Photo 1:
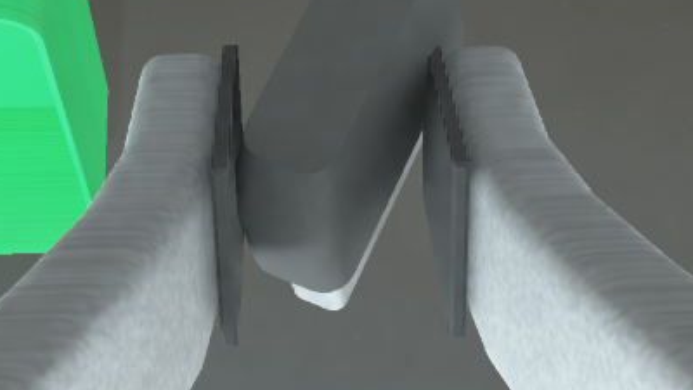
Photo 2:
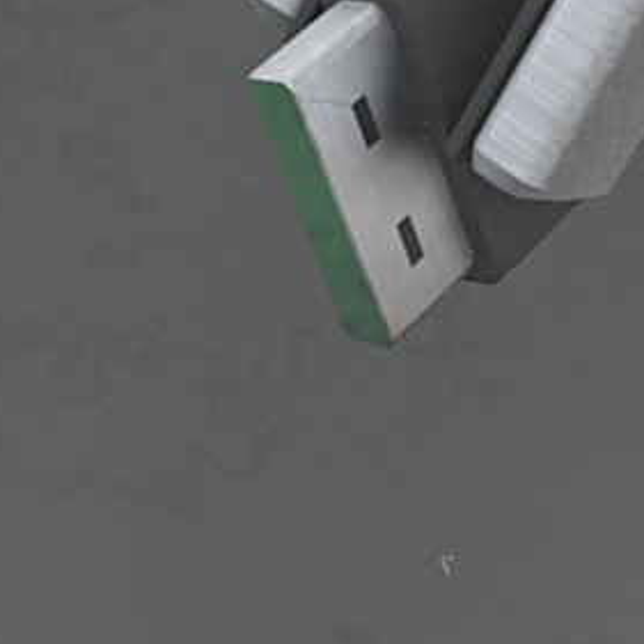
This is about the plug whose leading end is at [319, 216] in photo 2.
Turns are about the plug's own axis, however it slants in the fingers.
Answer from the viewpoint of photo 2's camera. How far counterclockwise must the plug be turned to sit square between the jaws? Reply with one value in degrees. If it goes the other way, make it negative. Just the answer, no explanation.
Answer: -27
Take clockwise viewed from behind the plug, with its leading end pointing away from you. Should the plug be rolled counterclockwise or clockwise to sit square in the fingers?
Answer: Counterclockwise
